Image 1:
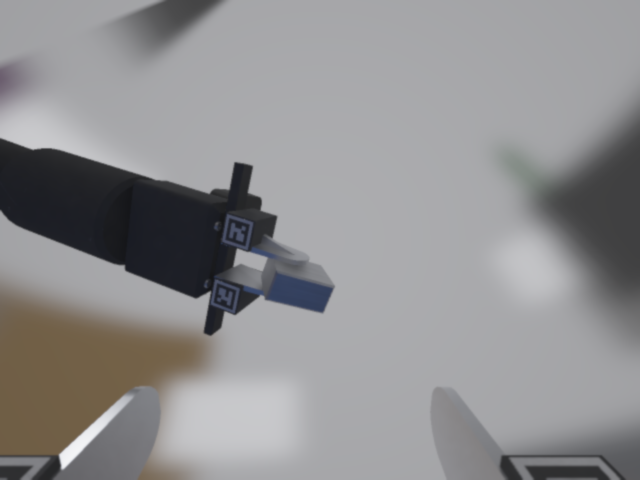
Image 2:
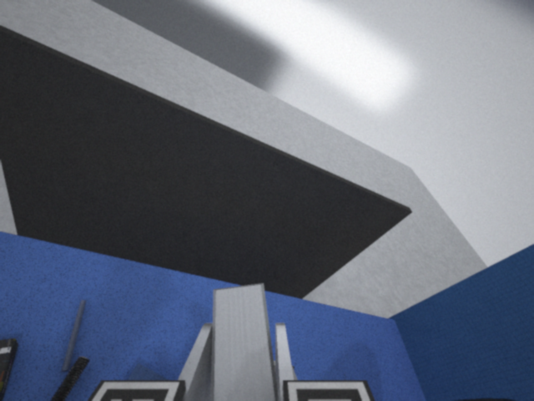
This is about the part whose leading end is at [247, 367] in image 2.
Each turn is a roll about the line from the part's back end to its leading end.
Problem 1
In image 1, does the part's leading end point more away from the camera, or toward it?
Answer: toward

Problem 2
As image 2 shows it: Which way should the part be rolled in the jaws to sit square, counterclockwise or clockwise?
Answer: clockwise
